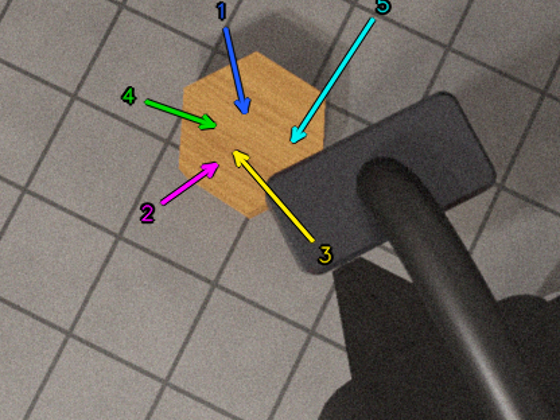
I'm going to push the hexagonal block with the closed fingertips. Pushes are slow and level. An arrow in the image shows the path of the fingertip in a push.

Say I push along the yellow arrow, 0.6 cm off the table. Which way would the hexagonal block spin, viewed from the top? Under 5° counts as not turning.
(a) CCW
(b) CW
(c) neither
b
